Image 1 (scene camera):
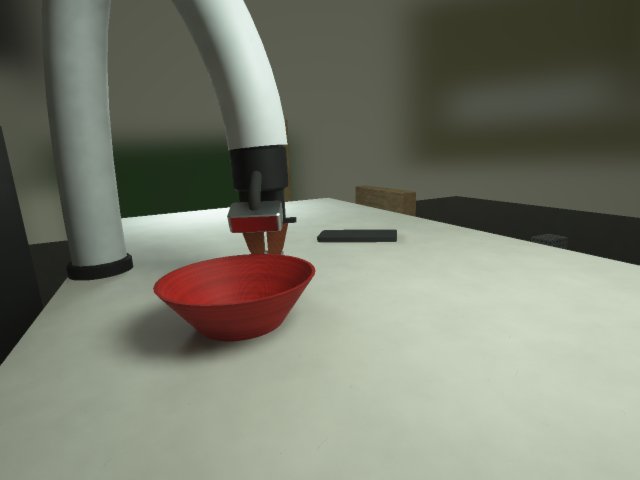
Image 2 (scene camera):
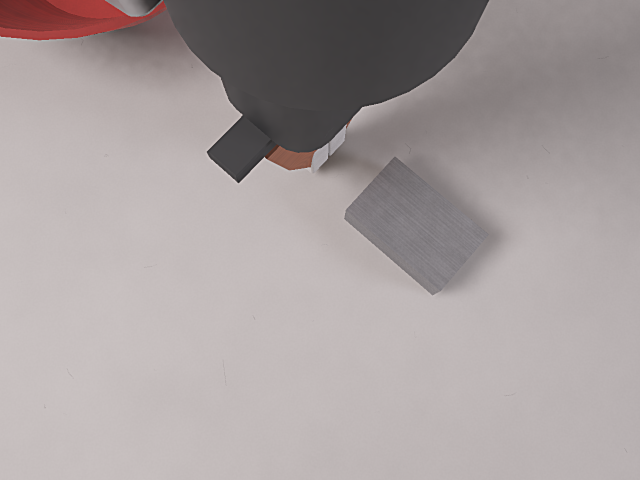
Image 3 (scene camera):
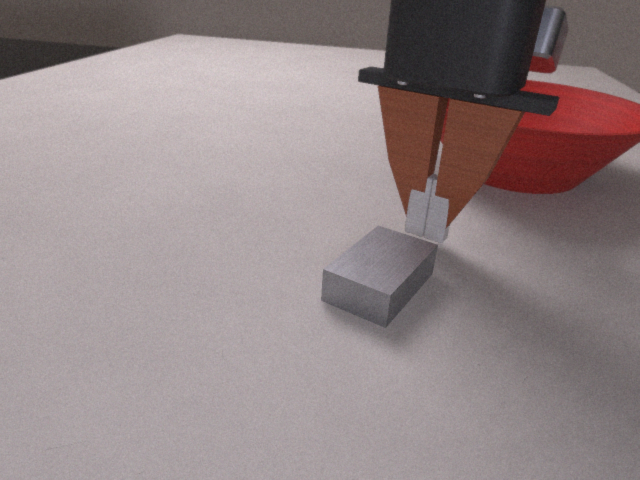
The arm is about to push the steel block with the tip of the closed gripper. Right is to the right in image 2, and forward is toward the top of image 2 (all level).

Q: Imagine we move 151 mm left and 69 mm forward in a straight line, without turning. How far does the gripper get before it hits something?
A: About 64 mm
